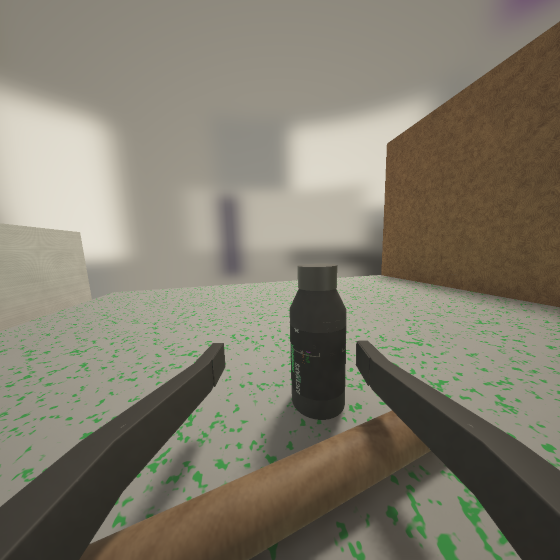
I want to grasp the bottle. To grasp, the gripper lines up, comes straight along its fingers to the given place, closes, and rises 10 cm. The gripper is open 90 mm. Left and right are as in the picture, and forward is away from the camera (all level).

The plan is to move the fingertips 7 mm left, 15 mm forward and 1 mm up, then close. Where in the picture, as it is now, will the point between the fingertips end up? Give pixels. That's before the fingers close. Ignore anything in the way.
(279, 342)

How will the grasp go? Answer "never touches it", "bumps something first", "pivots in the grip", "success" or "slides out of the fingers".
bumps something first
